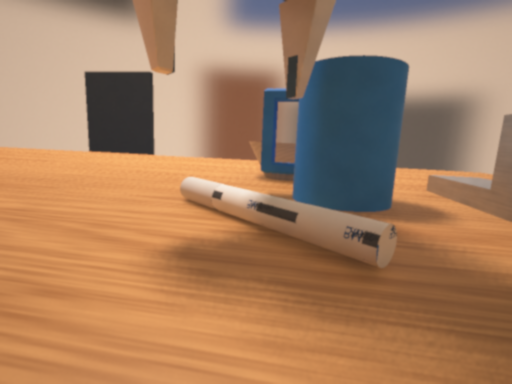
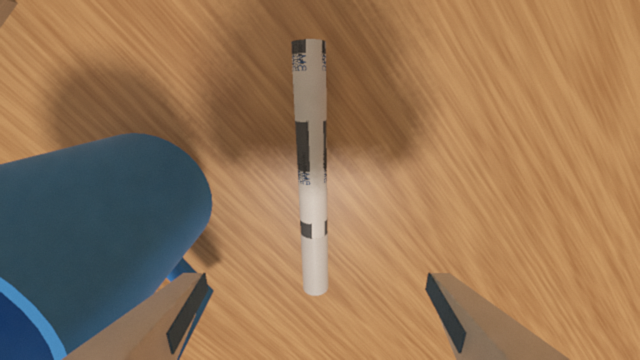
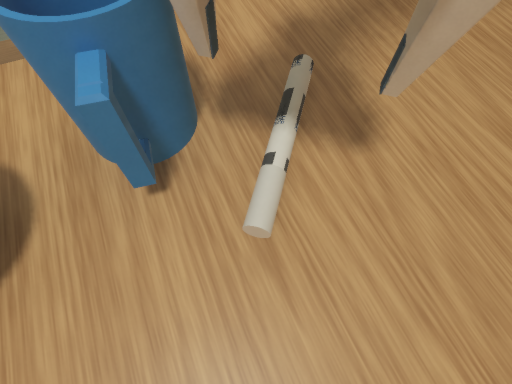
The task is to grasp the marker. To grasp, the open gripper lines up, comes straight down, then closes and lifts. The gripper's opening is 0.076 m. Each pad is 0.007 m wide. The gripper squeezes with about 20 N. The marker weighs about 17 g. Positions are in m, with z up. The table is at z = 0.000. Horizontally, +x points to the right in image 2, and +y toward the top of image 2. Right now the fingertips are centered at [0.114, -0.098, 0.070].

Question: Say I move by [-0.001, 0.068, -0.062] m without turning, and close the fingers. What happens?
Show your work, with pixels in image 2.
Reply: Open fingertips: [236, 76] and [393, 77]
Their height above the table: 0.008 m
Way in: clear.
The fingers overlap it by 0.008 m from their tips.
Width at the pads: 0.015 m
Once gripped, the pads press on it about 5° from head-on.
Weight: about 17 g
Center of mass: [312, 184], 0.055 m horizontally from the middle of where it's gripped
The pads can hold that.
Answer: It's held firmly, and lifts cleanly.
